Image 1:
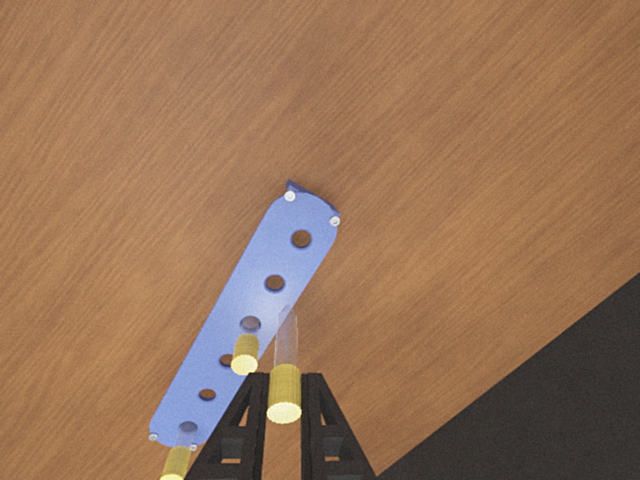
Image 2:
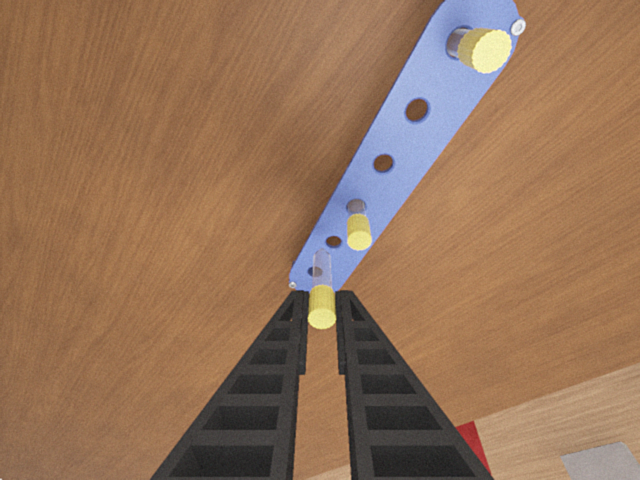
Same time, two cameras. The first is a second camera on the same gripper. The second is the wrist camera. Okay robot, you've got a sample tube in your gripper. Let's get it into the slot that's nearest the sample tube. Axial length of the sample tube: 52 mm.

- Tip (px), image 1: (287,306)
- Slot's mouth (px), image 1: (274,284)
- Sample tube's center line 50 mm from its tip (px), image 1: (284,407)
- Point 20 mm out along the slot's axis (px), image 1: (274,305)
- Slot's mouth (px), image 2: (333,243)
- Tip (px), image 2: (322,249)
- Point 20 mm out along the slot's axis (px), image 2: (333,266)
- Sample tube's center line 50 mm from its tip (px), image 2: (322,315)
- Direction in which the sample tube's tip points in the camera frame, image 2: [0.00, -0.51, 0.86]
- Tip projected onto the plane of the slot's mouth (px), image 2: (322,235)
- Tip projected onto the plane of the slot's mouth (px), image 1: (287,293)
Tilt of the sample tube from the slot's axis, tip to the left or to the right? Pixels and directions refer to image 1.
Right
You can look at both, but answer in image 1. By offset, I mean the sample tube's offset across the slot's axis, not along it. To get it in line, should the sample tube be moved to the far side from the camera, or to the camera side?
To the camera side, 5.5 mm.
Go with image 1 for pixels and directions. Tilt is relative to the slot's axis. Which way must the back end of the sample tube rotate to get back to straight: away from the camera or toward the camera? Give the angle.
Toward the camera, 7°
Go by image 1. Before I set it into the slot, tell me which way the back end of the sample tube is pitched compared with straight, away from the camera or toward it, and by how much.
Away from the camera by 7°
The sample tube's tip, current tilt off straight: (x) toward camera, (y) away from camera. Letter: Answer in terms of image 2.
y
